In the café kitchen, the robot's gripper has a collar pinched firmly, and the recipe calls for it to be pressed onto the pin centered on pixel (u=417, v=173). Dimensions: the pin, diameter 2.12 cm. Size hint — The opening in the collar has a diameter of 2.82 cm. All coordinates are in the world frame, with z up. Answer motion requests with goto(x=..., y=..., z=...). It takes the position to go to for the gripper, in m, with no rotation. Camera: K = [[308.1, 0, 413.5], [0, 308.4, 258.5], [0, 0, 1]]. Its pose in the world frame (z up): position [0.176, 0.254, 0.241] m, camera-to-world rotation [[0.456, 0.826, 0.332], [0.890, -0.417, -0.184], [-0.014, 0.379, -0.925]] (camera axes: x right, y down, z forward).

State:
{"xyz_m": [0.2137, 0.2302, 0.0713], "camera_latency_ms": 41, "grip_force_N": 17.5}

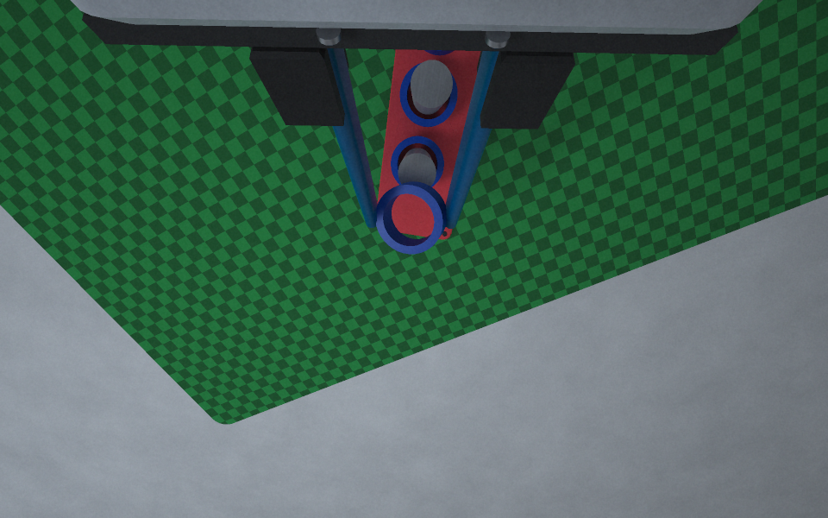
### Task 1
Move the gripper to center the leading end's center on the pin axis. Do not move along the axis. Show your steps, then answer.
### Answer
Now at [0.2137, 0.2302, 0.0713]
Move by [-0.0195, 0.0112, 0.0000]
x: 0.2137 - 0.0195 = 0.1942
y: 0.2302 + 0.0112 = 0.2414
z: 0.0713 + 0.0000 = 0.0713
Answer: goto(x=0.1942, y=0.2414, z=0.0713)
